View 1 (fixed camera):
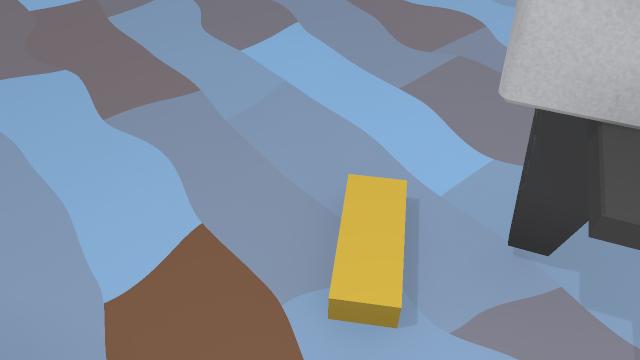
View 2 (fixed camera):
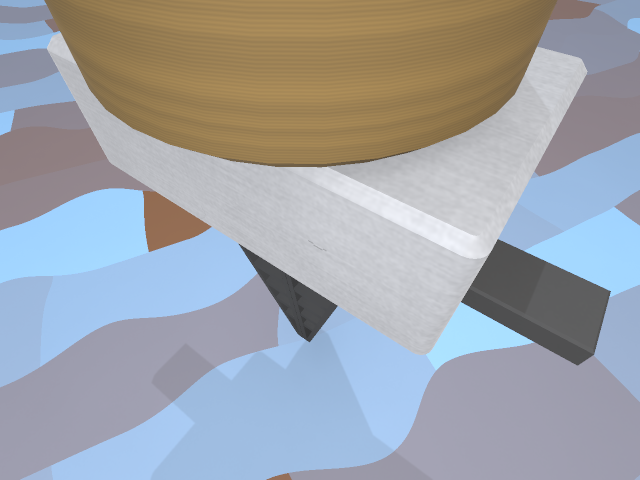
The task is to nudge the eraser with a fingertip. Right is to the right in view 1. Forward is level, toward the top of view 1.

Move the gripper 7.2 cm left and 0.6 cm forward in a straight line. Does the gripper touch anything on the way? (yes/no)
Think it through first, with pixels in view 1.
Path of the gripper's tip: (528, 244) to (313, 228)
Height above the table: 0.7 cm to 0.7 cm
After 3.4 cm, a finger hits the eraser at (404, 231).
Answer: yes
